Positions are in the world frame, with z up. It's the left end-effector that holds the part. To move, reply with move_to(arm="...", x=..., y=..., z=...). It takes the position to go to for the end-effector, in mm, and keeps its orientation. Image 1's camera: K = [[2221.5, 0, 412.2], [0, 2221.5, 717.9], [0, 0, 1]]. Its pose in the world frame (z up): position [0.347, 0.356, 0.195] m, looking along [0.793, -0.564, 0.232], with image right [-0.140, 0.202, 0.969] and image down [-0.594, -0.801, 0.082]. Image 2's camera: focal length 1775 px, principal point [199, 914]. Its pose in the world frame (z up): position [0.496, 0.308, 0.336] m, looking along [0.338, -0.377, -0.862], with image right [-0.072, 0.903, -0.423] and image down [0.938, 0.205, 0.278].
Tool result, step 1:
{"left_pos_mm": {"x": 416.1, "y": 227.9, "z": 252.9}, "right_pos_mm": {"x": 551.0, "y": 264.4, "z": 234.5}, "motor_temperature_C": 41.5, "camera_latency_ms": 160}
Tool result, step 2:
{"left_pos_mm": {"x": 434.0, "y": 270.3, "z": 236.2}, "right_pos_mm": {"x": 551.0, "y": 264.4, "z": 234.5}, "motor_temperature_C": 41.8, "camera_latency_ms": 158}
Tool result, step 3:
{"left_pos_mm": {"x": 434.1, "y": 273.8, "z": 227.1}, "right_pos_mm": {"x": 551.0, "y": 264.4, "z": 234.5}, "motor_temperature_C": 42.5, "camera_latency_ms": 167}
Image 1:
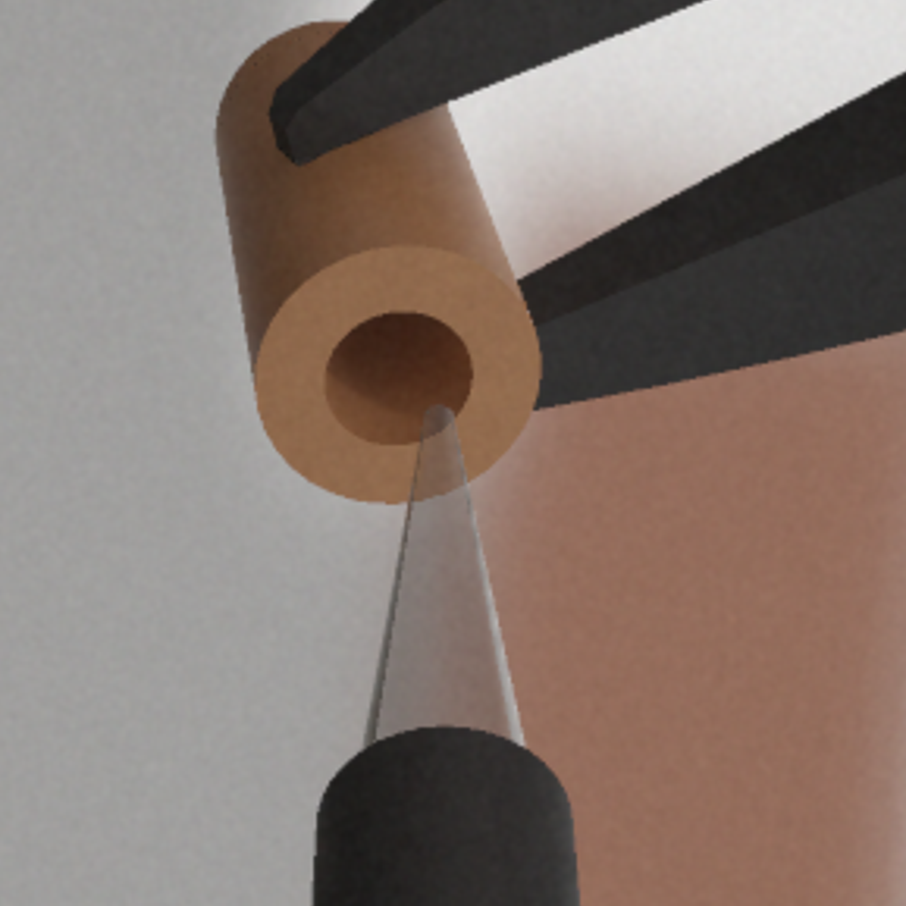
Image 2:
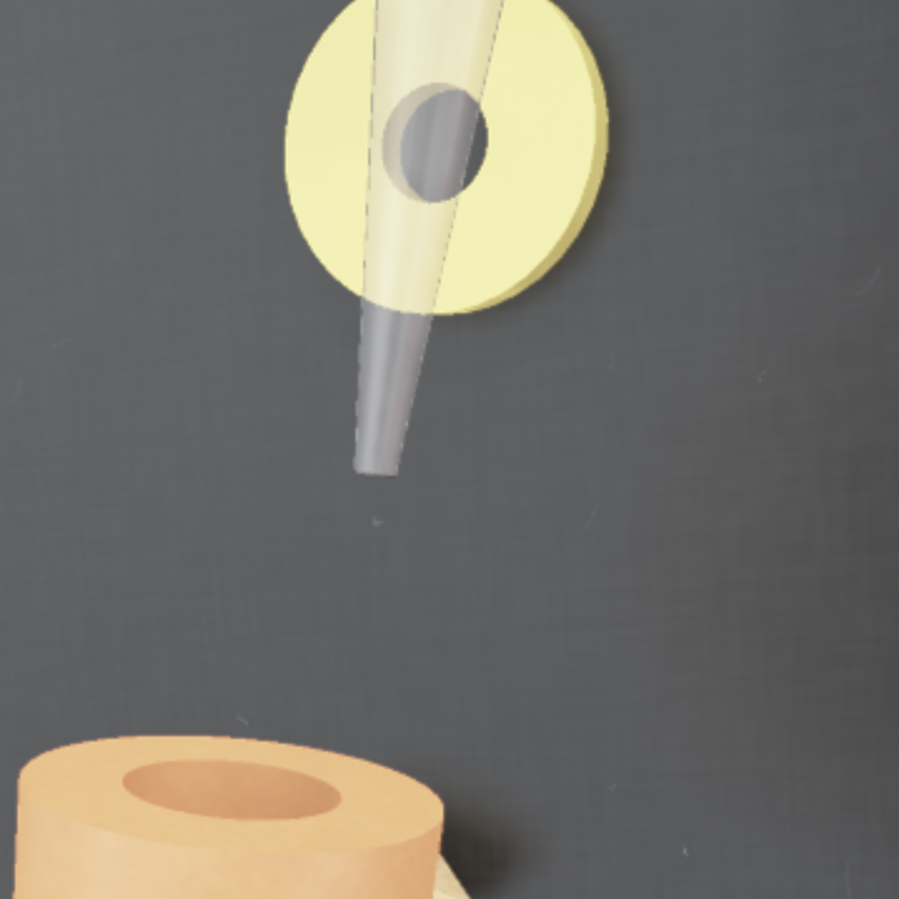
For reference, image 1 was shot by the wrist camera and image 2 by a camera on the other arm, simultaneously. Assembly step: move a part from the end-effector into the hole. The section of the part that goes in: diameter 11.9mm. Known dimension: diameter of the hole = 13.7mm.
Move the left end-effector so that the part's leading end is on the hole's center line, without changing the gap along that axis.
move_to(arm="left", x=434.1, y=266.9, z=227.7)
